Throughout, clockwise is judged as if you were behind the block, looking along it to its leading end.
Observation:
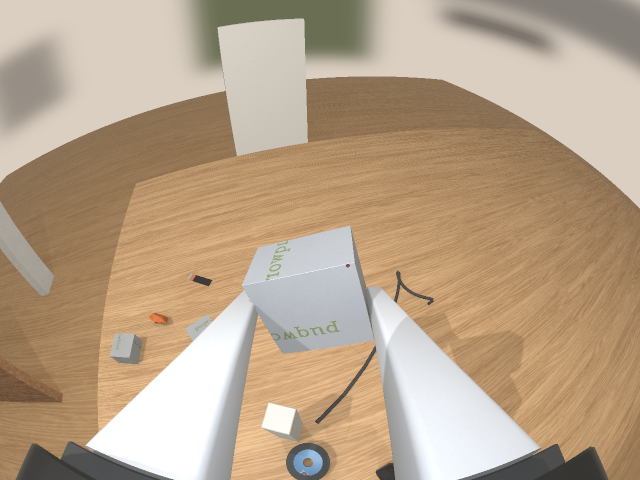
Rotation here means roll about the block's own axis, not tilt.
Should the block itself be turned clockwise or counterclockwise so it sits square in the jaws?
clockwise
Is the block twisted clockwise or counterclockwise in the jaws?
counterclockwise
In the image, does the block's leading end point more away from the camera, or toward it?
away
